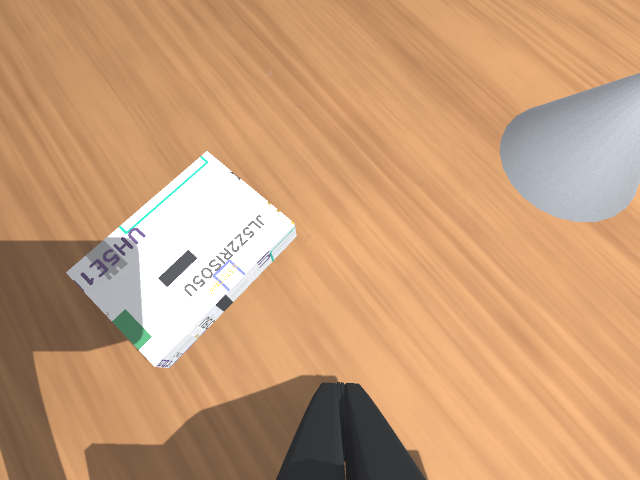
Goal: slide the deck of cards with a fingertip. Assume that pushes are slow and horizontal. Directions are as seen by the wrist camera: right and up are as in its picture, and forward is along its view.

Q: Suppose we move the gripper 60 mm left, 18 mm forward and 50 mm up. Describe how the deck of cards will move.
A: It slides along with almost no turn.

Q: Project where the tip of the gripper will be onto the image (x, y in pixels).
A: [209, 273]

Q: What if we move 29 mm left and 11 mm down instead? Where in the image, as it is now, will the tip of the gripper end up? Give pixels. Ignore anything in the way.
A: [270, 423]

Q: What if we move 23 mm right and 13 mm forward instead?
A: [389, 384]

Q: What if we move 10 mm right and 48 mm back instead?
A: [383, 466]

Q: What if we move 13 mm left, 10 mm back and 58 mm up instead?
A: [306, 259]
